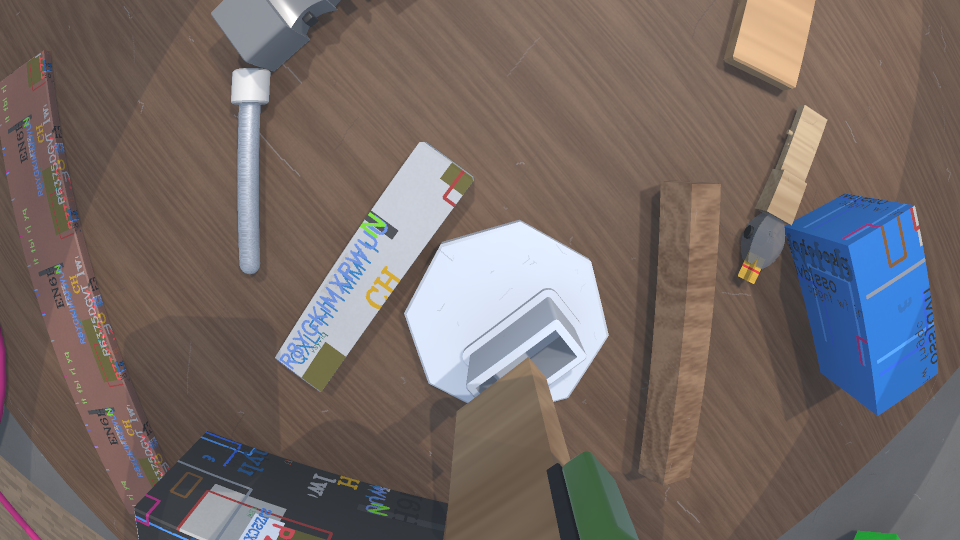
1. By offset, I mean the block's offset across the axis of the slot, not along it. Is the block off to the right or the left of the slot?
It's off to the left.
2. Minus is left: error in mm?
-6 mm
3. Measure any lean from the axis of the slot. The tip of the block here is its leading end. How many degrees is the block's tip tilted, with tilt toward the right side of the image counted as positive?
-1.9°
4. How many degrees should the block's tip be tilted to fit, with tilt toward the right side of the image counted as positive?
1.9°
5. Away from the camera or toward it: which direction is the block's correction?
Toward the camera.
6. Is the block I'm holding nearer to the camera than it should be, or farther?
It's farther than it should be.
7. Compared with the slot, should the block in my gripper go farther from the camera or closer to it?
It should go closer to the camera.
